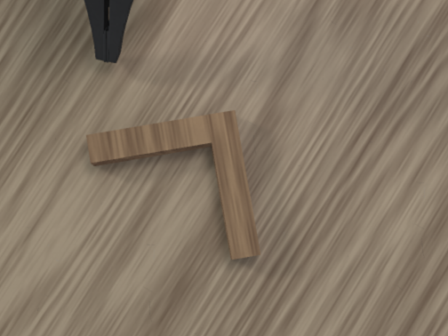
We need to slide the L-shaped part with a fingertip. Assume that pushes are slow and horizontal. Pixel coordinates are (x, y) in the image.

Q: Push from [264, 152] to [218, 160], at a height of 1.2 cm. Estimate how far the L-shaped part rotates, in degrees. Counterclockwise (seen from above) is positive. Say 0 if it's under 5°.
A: 0
